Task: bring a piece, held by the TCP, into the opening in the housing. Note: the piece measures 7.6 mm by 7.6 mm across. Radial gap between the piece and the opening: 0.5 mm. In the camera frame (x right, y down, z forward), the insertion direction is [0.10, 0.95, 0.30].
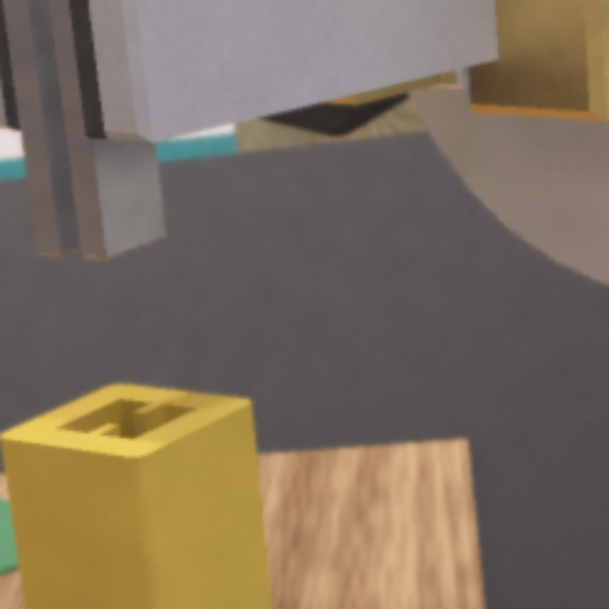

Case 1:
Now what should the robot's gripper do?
It's lined up and straight, so slide it straight in.
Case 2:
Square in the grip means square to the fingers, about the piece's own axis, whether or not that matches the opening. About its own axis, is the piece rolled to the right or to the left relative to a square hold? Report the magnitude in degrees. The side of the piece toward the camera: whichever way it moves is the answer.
12 degrees right
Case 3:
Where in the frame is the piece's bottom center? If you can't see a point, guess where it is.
(102, 247)
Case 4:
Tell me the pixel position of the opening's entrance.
(126, 418)
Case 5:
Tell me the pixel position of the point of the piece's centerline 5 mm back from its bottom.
(94, 188)
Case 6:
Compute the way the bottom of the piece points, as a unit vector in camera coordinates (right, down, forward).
[0.10, 0.95, 0.30]
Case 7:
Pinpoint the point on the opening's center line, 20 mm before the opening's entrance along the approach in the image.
(97, 187)
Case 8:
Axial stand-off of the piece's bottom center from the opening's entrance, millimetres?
15 mm
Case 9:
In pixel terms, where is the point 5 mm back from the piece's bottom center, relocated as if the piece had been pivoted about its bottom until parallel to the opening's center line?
(94, 188)
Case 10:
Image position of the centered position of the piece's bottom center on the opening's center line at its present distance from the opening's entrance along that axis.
(104, 246)
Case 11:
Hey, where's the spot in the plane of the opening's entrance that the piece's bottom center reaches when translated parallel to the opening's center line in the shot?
(123, 419)
